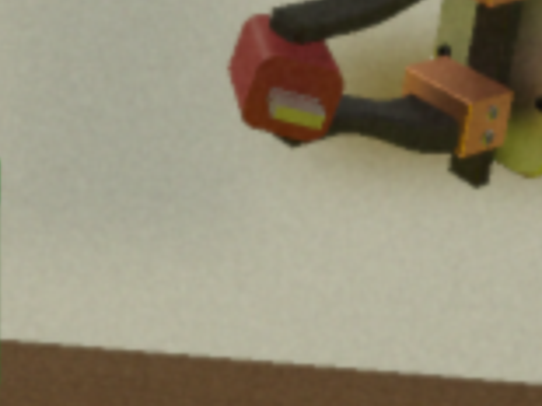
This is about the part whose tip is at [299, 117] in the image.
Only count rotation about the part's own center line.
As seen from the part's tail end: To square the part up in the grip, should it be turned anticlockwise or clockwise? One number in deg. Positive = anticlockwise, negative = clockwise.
-14.3
